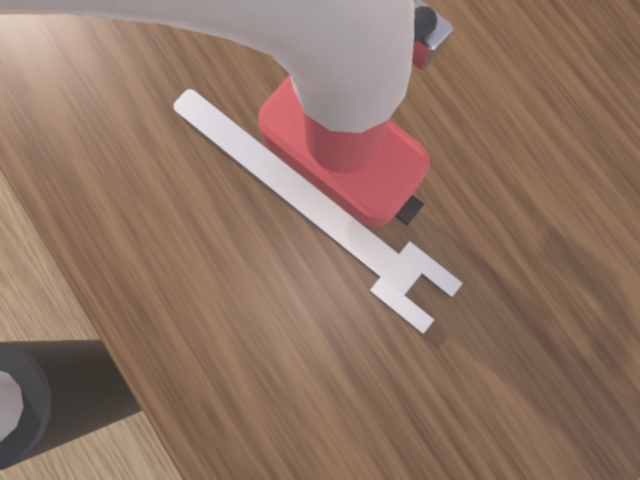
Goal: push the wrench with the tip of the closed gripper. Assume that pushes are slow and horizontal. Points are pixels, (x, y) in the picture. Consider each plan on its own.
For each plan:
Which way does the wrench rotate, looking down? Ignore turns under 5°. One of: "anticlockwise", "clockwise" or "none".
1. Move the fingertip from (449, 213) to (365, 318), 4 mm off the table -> clockwise
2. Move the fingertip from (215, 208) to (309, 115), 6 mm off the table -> clockwise
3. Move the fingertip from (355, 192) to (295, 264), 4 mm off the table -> clockwise
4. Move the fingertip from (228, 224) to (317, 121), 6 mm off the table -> clockwise
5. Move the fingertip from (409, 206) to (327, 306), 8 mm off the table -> clockwise
